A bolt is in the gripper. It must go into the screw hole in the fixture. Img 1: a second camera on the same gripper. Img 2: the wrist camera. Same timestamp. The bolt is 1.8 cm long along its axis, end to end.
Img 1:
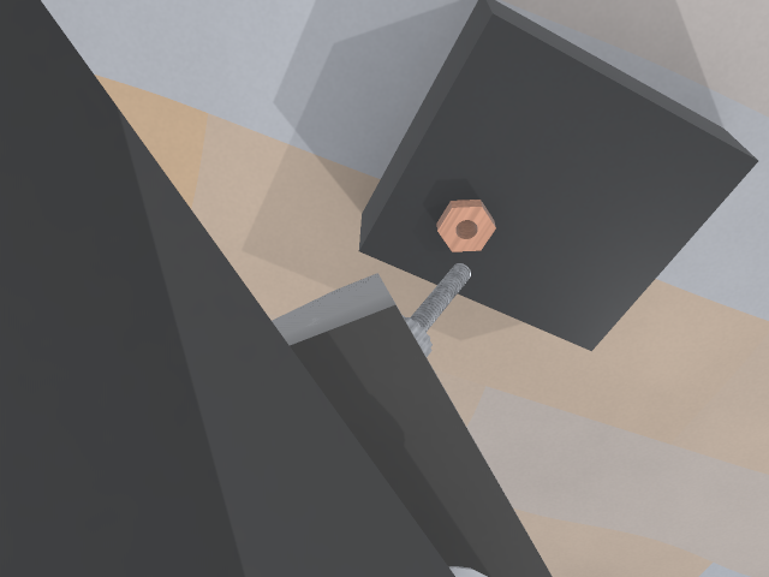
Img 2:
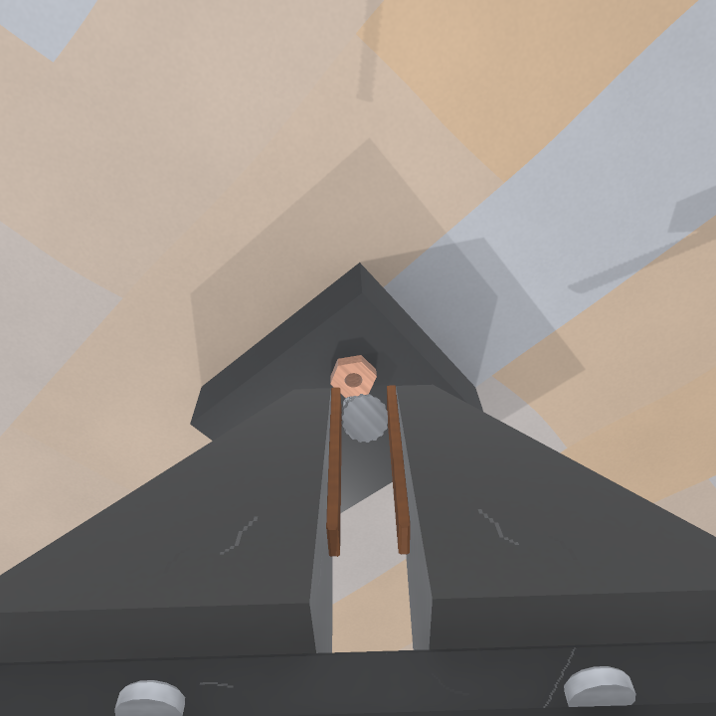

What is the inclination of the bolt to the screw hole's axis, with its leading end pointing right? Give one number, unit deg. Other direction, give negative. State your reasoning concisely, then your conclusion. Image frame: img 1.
Leading end at [462, 271]
10 mm back along its center line: [429, 311]
If it were straight, that would be at [468, 311]
The difference has a component of 39.0 px left
At about 7.38 px/mm, that's 39.0 / 7.38 = 5.3 mm
Its tail end leans asin(5.3 / 10) = 32° that way, so its leading end points right
Answer: 32
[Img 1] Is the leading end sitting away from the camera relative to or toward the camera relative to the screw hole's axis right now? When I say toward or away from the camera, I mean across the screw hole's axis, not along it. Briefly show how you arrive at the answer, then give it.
Img 1: leading end at [462, 271], screw hole at [466, 229]
Img 2: leading end at [350, 404], screw hole at [353, 380]
Let g be the gap along the axis, d the offset away from img 1's camera, and s the offset to the right in img 1
s ≈ -1.7 mm
In img 1 it looks 5.8 mm out along the axis: 0.5 g + 0.86 d + 0.01 s = 5.8
In img 2 it looks 4.3 mm out along the axis: 0.59 g - 0.18 d + 0.78 s = 4.3
Solving: g = 9.9 mm, d = 1.0 mm
Answer: Away
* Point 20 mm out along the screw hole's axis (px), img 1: [480, 304]
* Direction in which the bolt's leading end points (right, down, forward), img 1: [0.53, -0.57, 0.64]
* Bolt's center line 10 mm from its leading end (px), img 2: [358, 411]
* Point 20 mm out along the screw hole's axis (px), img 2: [356, 450]
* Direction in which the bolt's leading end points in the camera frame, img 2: [-0.14, -0.05, 0.99]
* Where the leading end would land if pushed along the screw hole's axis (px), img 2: [349, 372]
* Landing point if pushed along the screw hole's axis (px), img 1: [457, 237]
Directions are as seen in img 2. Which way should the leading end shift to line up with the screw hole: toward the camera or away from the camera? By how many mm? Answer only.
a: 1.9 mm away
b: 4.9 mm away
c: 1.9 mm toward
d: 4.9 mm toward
a
